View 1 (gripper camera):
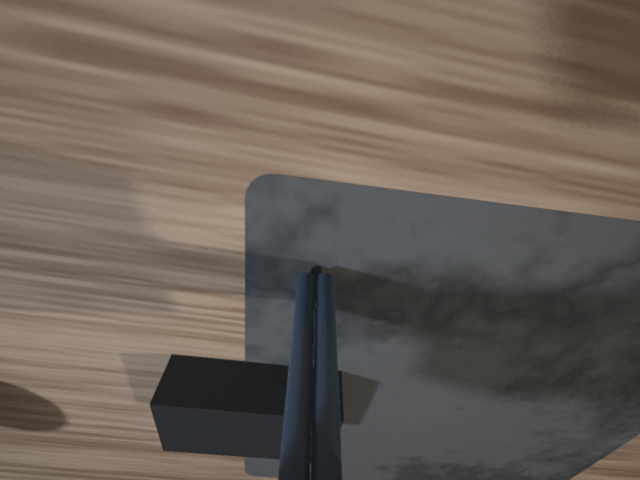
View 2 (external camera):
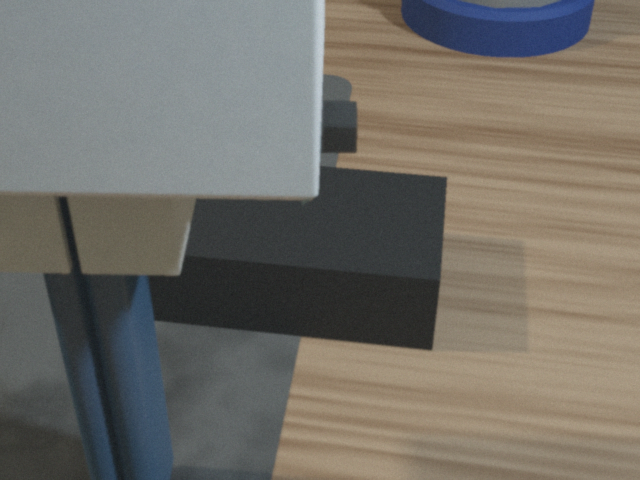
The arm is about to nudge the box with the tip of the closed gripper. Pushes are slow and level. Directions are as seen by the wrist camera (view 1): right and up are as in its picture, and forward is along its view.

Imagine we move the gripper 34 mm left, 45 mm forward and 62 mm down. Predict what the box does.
It slides along with almost no turn.
